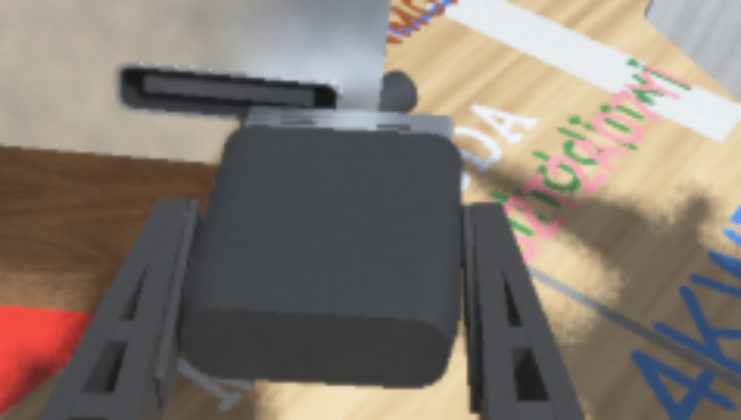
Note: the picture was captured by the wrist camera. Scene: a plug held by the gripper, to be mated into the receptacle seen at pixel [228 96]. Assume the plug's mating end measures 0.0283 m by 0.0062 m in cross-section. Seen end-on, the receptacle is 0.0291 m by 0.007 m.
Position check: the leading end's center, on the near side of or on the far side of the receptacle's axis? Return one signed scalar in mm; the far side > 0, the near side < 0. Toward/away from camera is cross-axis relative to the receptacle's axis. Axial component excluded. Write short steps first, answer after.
Leading end at (348, 128), receptacle at (228, 96)
Gap along the axis ≈ 2.7 mm
Pushed straight in, it lands at (349, 116)
Its miss has a component of 5.0 px to the far side
Scale that way ≈ 5.9 px/mm
Offset = 5.0 / 5.9 = 0.8 mm
Answer: +0.8
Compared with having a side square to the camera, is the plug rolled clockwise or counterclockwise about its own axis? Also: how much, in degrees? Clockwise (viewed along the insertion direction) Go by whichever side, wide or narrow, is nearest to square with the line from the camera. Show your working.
Across its leading end, its midline runs from (244, 123) to (453, 133)
Square to the camera, that would run from (244, 112) to (452, 144)
So it's rolled about 7° counterclockwise
Answer: 7° counterclockwise
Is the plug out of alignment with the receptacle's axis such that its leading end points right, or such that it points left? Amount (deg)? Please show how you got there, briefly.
Leading end at (348, 128)
30 mm back along its center line: (326, 274)
If it were straight, that would be at (339, 287)
The difference has a component of 15.3 px left
At about 8.67 px/mm, that's 15.3 / 8.67 = 1.8 mm
Its back end leans asin(1.8 / 30) = 3° that way, so its leading end points right
Answer: 3° right
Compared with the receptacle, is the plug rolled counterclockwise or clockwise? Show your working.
Across its leading end, its midline runs from (244, 123) to (453, 133)
Matched to the receptacle, that would run from (244, 116) to (452, 141)
So it's rolled about 5° counterclockwise
Answer: Counterclockwise
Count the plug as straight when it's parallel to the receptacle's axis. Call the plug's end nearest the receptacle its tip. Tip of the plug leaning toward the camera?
No
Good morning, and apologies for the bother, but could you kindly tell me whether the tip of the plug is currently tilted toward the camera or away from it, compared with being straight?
Away
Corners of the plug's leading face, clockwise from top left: (242, 104), (454, 114), (452, 152), (245, 142)
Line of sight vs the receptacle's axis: 37°
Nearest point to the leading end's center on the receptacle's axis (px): (226, 108)
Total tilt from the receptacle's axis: 5°
